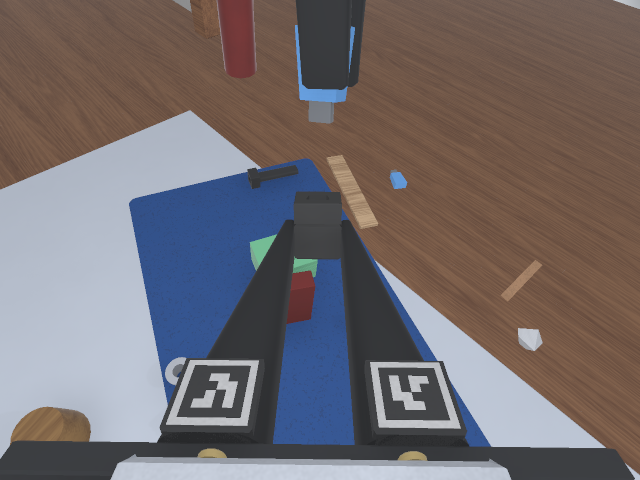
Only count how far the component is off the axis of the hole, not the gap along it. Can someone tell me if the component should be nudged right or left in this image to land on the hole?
It should be nudged left.

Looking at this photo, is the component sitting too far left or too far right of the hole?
It's sitting too far right.

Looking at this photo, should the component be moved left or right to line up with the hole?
It should be moved left.
